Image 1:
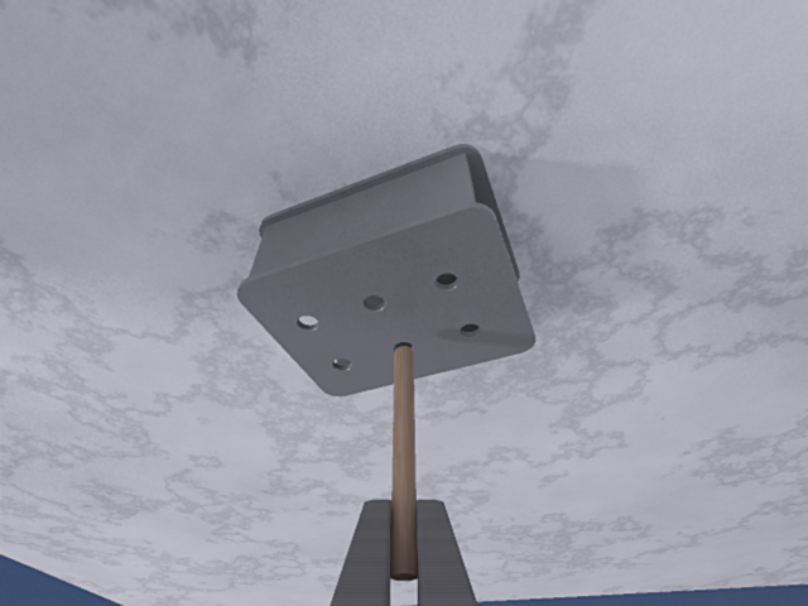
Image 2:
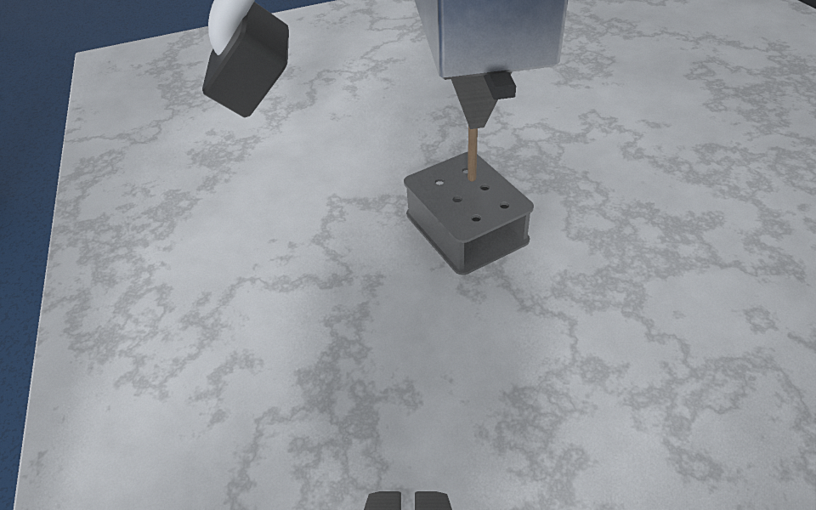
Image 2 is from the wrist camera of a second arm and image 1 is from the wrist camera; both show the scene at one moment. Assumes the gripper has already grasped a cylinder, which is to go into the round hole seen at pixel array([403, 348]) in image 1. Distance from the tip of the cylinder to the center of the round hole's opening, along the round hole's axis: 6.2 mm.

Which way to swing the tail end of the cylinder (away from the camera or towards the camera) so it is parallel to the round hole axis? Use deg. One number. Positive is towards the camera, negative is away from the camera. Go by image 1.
0

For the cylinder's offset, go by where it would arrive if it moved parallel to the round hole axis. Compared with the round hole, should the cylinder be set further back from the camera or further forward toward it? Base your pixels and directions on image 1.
Further back

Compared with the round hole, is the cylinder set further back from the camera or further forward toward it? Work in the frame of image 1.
Further forward

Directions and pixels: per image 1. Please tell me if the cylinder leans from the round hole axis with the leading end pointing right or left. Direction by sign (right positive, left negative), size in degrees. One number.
0
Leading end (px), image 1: [404, 348]
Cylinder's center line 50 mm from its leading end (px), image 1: [404, 557]
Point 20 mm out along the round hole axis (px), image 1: [403, 411]
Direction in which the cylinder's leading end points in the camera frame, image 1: [0.00, -0.71, 0.70]
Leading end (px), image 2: [471, 180]
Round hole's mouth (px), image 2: [484, 187]
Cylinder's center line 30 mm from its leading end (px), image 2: [472, 137]
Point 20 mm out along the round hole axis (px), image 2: [486, 159]
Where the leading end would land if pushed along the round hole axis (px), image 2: [471, 188]
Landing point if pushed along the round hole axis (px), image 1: [404, 330]

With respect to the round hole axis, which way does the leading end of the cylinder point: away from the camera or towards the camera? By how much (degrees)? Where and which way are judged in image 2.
0°
